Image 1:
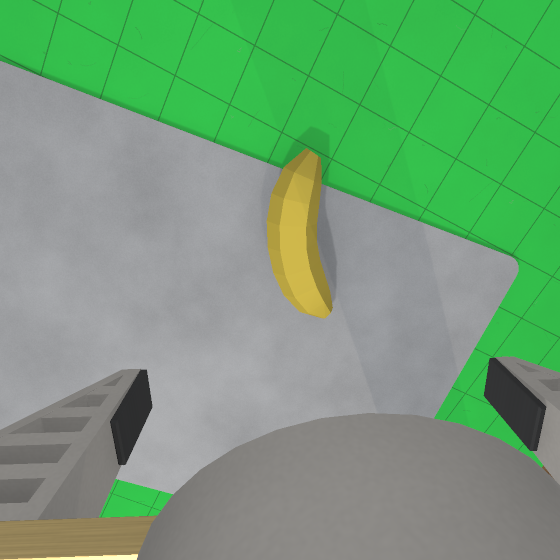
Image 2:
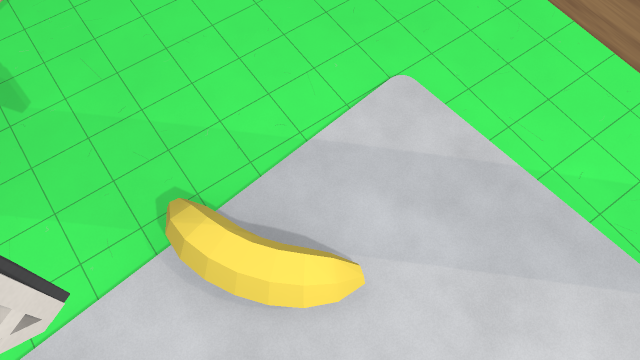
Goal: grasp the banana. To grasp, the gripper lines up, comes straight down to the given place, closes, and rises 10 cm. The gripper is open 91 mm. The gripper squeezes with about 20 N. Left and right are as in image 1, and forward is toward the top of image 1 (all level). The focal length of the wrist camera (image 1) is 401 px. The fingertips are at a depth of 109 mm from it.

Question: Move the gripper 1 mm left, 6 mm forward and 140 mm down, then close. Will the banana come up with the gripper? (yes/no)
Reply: yes

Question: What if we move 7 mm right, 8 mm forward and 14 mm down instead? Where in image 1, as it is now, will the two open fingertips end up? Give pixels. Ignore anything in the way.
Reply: [183, 337] and [489, 327]

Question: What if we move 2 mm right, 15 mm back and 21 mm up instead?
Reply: [140, 495] and [530, 482]

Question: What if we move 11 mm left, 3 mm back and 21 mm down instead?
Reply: [137, 357] and [418, 348]

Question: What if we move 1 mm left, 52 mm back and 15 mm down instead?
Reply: [176, 492] and [438, 483]

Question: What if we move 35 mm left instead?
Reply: [18, 389] and [355, 377]

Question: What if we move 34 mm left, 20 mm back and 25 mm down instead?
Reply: [77, 396] and [341, 387]

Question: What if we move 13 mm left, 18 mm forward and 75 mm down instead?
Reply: [166, 254] and [375, 247]

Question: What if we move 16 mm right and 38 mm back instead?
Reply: [217, 495] and [519, 485]
